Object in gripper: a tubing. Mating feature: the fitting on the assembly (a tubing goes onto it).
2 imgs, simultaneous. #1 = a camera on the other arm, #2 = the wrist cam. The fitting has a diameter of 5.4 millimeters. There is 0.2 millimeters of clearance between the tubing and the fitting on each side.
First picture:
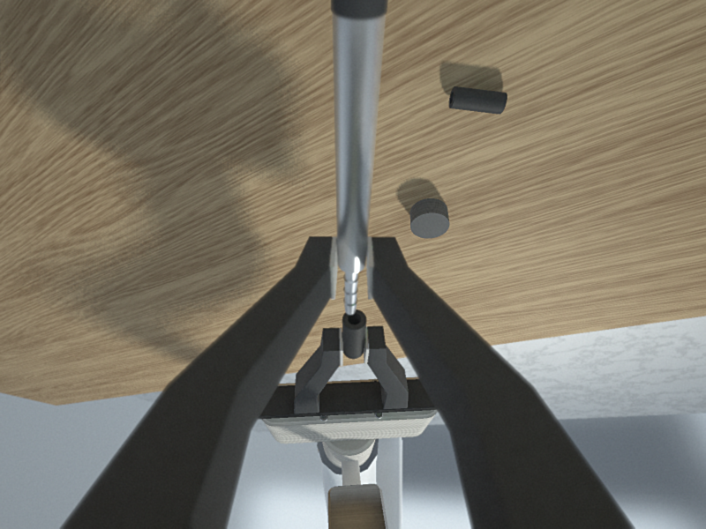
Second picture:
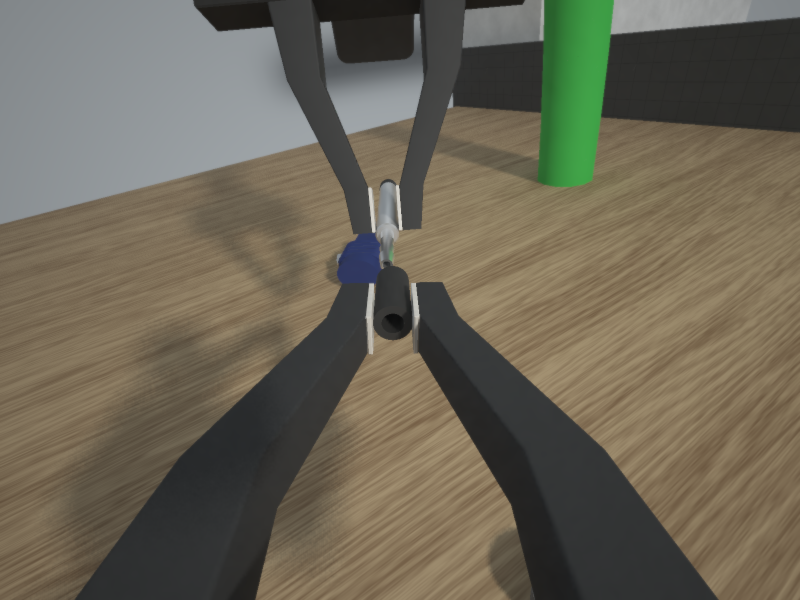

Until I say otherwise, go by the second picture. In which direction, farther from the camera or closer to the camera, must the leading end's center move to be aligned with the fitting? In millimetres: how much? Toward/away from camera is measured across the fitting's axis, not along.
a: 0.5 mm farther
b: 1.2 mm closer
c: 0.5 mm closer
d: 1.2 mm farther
b
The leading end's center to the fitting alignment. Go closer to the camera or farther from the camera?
closer
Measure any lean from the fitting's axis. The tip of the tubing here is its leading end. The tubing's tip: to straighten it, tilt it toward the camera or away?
Toward, by 1.8°.
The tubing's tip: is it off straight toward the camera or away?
Away, by 1.8°.
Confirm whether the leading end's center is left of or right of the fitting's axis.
right
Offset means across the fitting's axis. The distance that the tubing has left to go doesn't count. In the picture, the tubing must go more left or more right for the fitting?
More left
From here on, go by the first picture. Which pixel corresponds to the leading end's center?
(354, 318)
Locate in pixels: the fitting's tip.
(350, 309)
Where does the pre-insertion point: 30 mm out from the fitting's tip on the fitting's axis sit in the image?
(349, 345)
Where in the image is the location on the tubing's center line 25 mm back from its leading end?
(353, 347)
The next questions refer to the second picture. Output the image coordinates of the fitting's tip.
(386, 265)
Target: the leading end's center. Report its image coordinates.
(392, 280)
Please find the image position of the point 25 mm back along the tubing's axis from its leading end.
(392, 321)
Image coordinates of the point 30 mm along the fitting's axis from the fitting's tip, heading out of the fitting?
(385, 311)
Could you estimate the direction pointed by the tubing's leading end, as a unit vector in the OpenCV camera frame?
[-0.01, -0.47, 0.88]
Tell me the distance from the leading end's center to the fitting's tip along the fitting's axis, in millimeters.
9.1 mm
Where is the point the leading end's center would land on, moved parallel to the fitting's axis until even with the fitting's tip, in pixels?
(392, 268)
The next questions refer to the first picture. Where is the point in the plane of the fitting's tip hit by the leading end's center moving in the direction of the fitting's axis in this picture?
(355, 307)
